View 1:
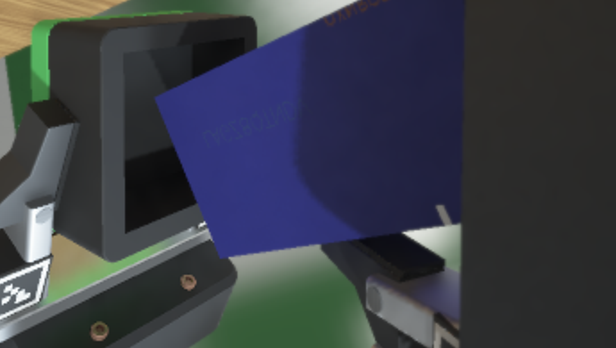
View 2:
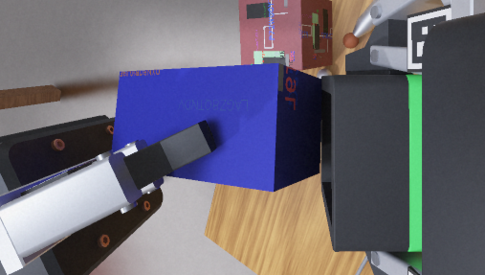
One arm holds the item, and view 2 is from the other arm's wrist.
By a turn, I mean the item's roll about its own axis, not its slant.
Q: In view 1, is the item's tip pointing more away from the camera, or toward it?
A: Away
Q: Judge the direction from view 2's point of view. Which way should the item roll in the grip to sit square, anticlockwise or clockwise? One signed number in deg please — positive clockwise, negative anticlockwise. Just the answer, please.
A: -8
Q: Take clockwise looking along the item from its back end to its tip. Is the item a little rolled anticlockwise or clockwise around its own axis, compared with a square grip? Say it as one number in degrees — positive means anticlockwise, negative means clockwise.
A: +8
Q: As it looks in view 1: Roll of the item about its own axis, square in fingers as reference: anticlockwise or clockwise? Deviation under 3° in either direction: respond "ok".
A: Anticlockwise
